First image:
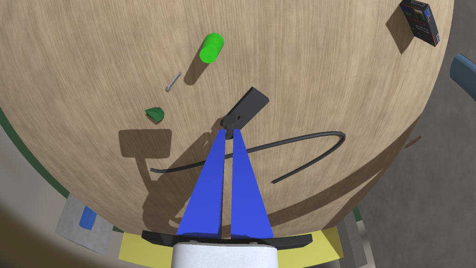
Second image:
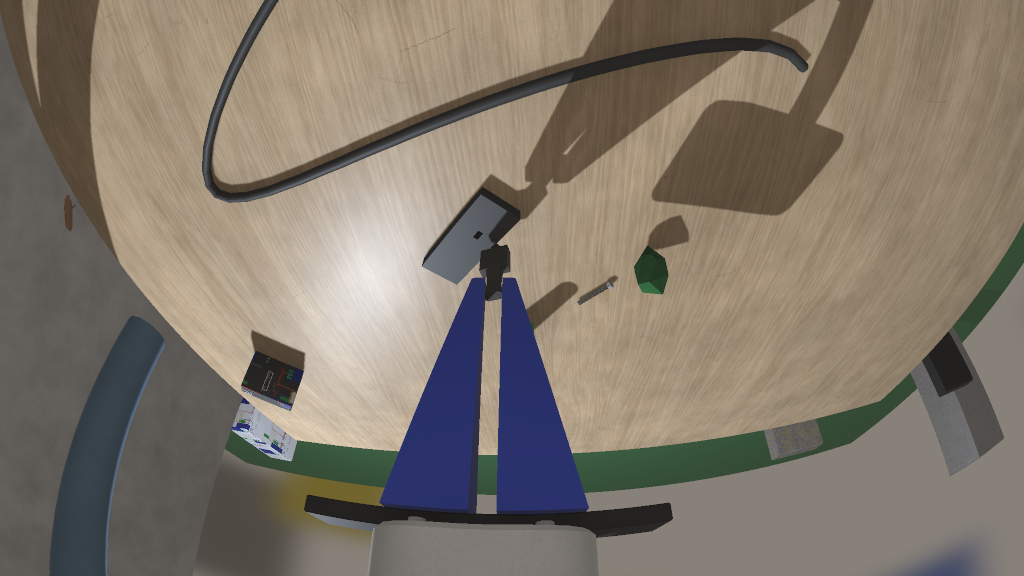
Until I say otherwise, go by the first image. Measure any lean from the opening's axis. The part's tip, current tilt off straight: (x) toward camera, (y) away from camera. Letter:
x

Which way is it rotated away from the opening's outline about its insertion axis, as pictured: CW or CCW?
CW

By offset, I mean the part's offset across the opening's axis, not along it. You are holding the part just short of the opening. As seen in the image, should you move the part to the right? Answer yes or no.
Yes

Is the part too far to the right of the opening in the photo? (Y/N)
N

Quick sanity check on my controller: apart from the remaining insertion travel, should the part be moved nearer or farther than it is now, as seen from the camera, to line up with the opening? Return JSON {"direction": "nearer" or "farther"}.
{"direction": "farther"}
